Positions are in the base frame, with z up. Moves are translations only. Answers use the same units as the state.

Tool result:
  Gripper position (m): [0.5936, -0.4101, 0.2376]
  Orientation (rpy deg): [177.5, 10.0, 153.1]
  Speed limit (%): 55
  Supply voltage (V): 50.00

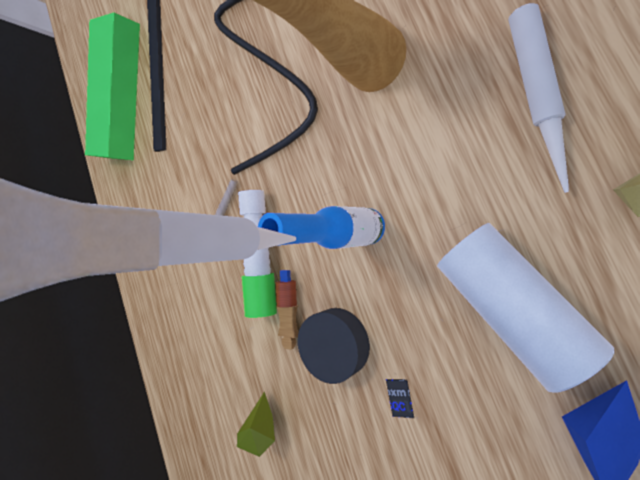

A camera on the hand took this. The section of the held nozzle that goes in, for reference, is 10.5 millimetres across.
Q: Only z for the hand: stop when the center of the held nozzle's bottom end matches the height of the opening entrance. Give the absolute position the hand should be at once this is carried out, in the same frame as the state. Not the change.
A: [0.5936, -0.4101, 0.2326]
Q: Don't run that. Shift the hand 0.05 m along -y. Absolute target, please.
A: [0.5936, -0.4601, 0.2376]
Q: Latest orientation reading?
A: [177.5, 10.0, 153.1]
